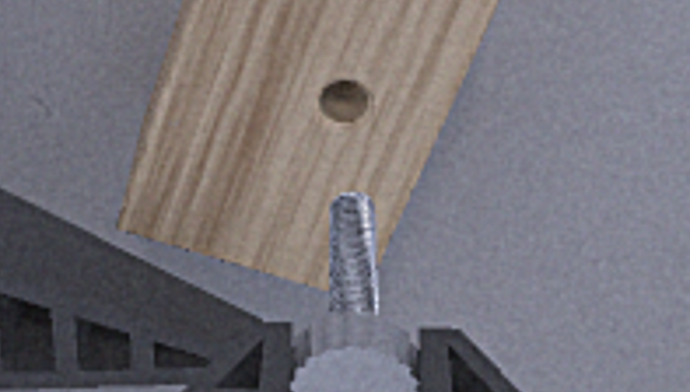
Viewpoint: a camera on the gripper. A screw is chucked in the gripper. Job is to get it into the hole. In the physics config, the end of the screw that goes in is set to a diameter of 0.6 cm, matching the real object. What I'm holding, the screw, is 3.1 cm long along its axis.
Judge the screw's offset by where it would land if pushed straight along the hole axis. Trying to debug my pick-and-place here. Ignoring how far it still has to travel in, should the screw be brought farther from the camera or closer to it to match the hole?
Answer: Closer

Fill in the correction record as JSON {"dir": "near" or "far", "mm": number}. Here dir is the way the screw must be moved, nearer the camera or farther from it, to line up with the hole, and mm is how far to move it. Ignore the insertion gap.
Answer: {"dir": "near", "mm": 9.6}

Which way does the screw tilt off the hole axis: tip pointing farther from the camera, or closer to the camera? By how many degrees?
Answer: closer, 7°

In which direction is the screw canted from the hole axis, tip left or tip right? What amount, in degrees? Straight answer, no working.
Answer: left, 1°

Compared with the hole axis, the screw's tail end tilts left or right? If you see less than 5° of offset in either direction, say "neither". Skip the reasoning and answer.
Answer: neither

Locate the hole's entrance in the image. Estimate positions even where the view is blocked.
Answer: (343, 105)

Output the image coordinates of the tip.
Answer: (352, 207)

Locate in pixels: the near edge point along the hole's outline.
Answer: (343, 84)

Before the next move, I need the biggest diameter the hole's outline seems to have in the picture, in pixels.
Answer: 50 px

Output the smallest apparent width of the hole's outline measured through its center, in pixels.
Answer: 42 px

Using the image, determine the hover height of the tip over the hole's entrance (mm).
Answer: 9.4 mm

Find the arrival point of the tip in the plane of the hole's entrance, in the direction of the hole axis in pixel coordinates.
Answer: (352, 167)
